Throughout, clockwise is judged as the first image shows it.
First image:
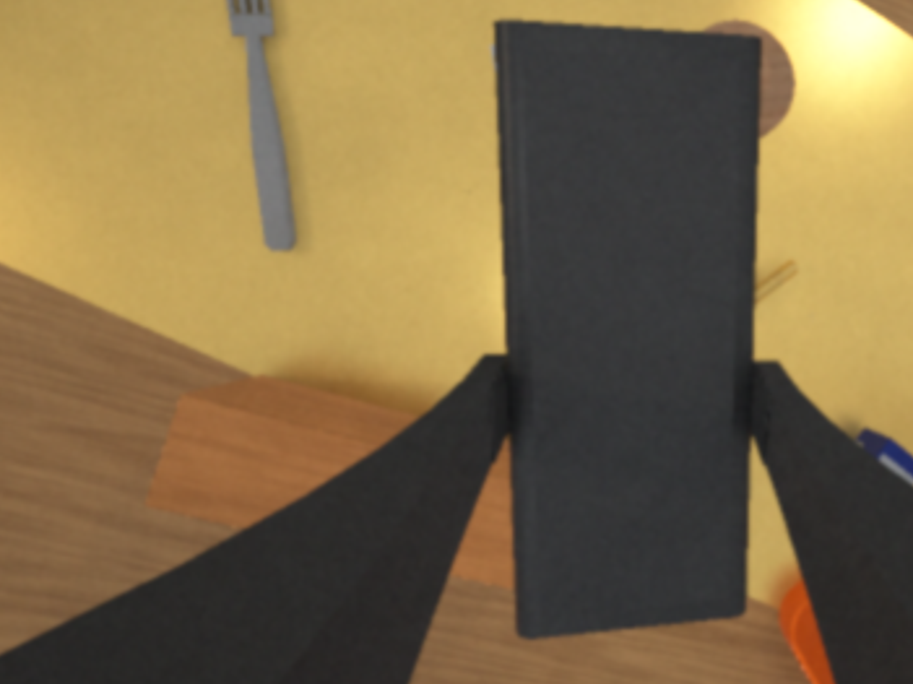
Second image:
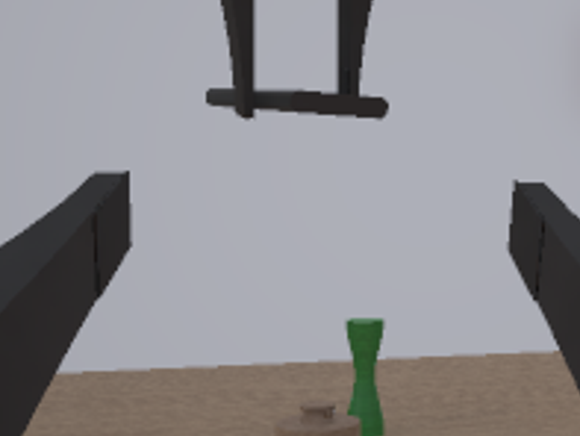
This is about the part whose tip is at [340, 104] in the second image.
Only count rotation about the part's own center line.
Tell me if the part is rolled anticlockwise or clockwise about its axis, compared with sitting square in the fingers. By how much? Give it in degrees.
Anticlockwise, 6°

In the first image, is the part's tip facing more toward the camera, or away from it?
Away
